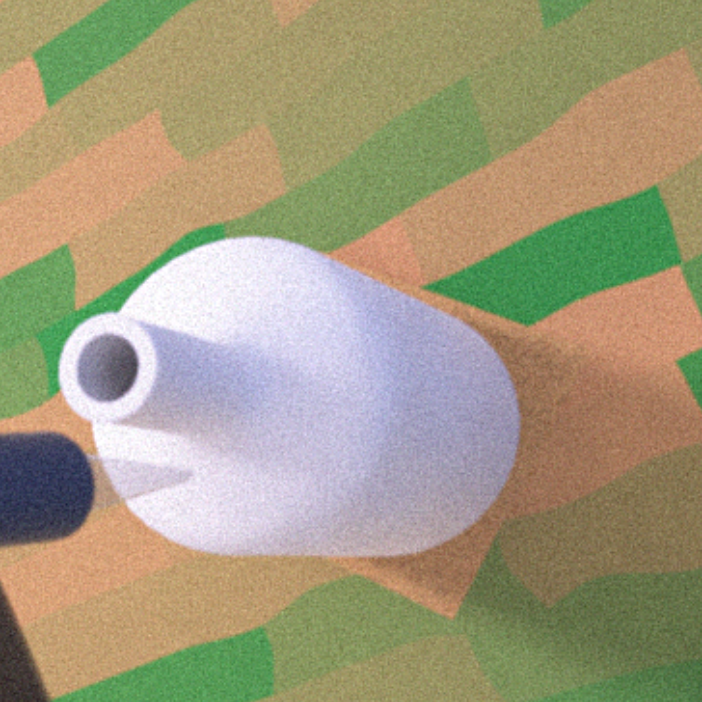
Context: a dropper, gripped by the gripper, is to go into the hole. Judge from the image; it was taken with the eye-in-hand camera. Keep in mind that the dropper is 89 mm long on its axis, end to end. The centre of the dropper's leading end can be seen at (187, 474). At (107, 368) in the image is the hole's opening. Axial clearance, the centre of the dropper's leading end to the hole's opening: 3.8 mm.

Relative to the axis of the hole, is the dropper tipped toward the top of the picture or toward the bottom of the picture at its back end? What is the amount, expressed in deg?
down, 6°
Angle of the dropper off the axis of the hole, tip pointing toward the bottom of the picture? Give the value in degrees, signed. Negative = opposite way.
-6
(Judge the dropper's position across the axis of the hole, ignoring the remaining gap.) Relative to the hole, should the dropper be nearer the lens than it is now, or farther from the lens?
Farther
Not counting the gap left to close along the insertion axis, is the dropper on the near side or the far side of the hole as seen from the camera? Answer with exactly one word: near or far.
near
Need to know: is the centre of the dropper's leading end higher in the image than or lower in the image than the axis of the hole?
lower
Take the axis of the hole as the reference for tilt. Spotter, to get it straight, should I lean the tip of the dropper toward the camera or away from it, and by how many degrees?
Away from the camera, 5°
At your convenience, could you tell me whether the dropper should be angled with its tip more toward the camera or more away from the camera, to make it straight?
Away
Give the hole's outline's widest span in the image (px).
71 px
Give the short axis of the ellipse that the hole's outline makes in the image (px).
63 px
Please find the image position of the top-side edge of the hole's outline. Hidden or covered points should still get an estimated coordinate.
(113, 333)
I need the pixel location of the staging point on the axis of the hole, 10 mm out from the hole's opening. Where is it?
(73, 360)
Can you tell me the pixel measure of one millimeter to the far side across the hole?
6.2
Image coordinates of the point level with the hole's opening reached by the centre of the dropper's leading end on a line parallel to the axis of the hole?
(199, 476)
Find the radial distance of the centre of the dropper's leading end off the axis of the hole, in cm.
2.13 cm
